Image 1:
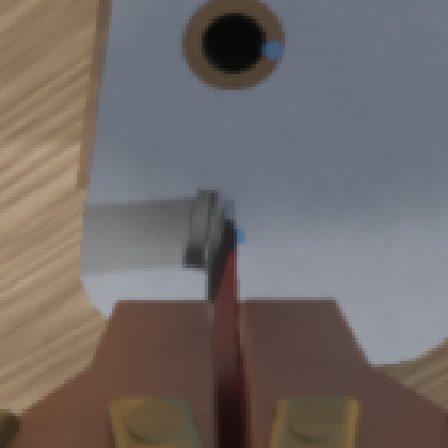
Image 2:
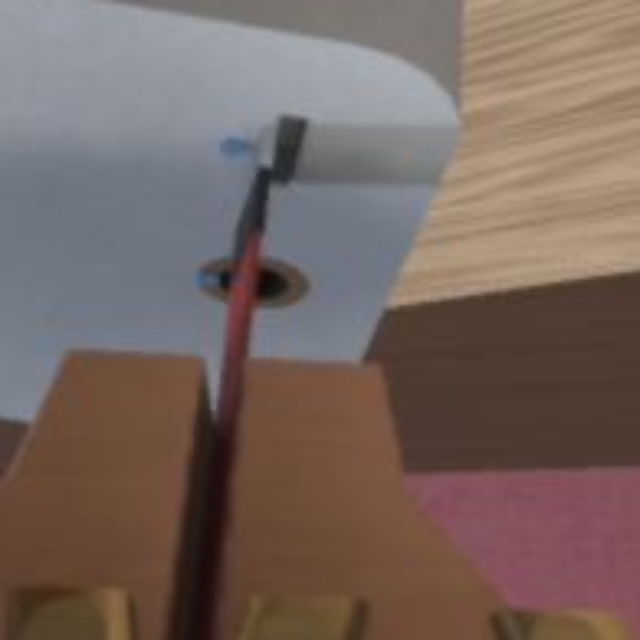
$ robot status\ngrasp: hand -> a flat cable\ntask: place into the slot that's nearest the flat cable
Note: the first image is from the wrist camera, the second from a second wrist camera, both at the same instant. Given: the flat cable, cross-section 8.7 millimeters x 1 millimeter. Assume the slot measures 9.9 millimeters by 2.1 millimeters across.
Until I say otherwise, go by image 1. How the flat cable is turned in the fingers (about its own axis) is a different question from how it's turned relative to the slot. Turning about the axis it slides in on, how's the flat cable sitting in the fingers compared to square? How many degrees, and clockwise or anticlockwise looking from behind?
15 degrees clockwise

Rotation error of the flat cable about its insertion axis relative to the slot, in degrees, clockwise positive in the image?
+5

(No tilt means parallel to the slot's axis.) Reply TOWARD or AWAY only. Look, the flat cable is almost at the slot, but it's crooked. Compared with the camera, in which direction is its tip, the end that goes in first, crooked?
TOWARD

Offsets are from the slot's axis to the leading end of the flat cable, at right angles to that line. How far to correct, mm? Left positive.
2.2 mm

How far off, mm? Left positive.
-2.2 mm
